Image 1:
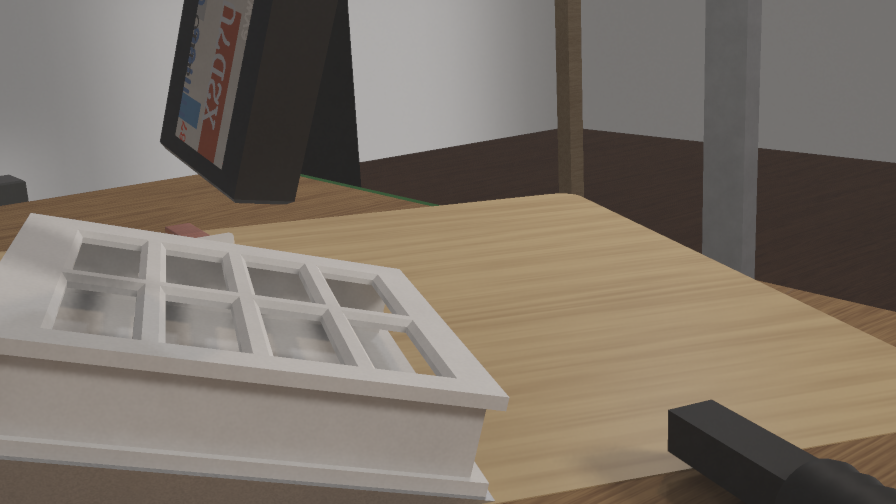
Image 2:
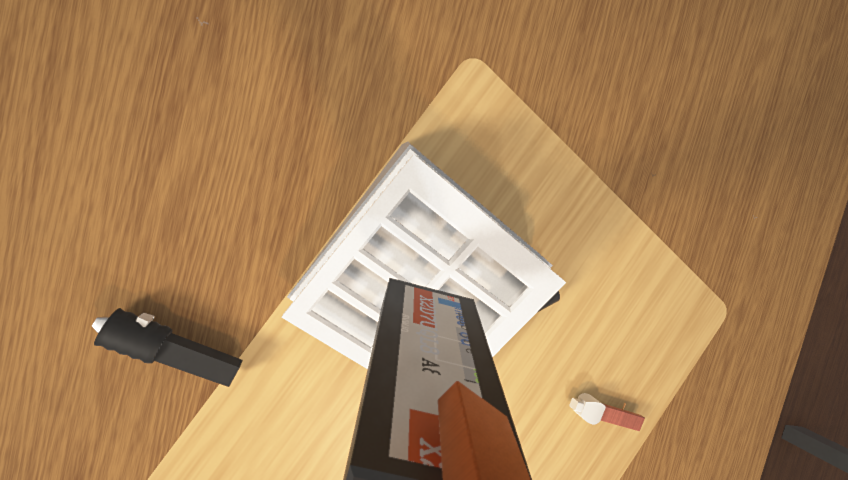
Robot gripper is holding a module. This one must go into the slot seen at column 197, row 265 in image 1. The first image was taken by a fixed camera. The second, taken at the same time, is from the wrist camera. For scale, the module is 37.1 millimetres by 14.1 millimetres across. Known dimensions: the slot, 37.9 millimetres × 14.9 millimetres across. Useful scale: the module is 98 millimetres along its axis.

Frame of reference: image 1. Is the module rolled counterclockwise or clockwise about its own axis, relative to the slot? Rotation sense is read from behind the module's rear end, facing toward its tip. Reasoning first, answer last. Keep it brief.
Across its tip, its midline runs from (198, 174) to (247, 177)
Matched to the slot, that would run from (196, 170) to (250, 180)
So it's rolled about 24° counterclockwise
=> Counterclockwise

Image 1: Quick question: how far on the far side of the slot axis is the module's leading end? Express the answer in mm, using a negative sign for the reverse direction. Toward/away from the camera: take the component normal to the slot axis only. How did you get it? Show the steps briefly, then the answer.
Image 1: tip at (223, 175), slot at (197, 265)
Image 2: tip at (427, 302), slot at (467, 308)
Let g be the gap along the axis, d the offset away from image 1's camera, and s the offset to the right in image 1
s ≈ 2.4 mm
In image 1 it looks 20.1 mm out along the axis: 0.97 g + 0.24 d = 20.1
In image 2 it looks -9.2 mm out along the axis: 0.53 g + 0.78 d + 0.33 s = -9.2
Solving: g = 28.7 mm, d = -32.3 mm
=> -32.3

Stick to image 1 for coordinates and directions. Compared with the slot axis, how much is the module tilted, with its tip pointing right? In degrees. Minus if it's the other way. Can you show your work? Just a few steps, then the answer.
Tip at (223, 175)
30 mm back along its center line: (249, 39)
If it were straight, that would be at (247, 37)
The difference has a component of 2.2 px right
At about 4.89 px/mm, that's 2.2 / 4.89 = 0.4 mm
Its rear end leans asin(0.4 / 30) = 1° that way, so its tip points left
=> -1

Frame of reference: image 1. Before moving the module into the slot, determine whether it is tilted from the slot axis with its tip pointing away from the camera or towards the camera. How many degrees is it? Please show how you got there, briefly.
If it were straight, the module would be seen about 81° from end-on
It's seen about 74° from end-on
Its rear end leans 81 - 74 = 7° towards the camera, so its tip points away from the camera
=> 7° away

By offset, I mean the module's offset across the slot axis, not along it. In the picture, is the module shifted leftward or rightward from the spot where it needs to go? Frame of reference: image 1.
It's shifted rightward.

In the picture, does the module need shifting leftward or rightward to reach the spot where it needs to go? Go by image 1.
It needs shifting leftward.
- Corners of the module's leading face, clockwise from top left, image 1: (165, 149), (213, 152), (285, 204), (235, 203)
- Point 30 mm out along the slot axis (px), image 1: (217, 148)
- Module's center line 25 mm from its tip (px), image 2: (428, 330)
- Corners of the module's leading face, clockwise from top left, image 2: (391, 279), (470, 299), (461, 323), (384, 304)
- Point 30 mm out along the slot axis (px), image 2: (482, 341)
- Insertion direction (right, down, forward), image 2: [-0.11, -0.33, 0.94]
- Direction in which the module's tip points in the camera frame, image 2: [-0.01, -0.26, 0.96]
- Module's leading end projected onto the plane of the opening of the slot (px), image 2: (420, 274)
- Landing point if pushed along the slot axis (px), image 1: (201, 301)
